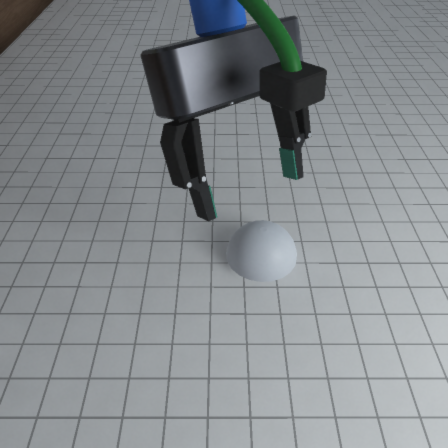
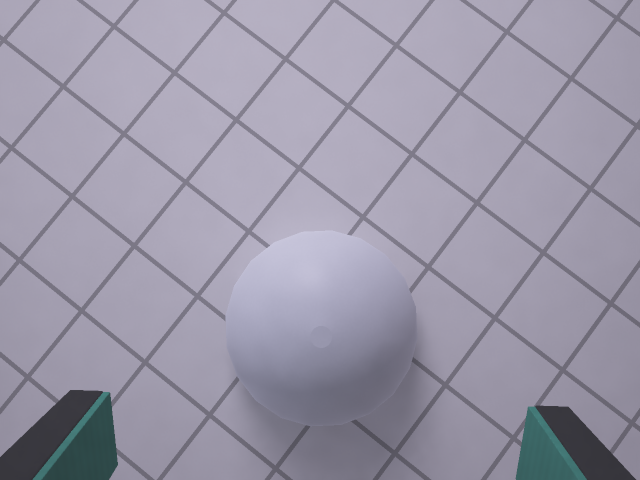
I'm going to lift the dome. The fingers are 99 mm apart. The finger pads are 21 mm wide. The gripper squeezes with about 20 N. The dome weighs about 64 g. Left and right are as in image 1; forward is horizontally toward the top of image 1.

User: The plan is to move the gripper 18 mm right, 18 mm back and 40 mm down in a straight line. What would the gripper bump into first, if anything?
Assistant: Nothing
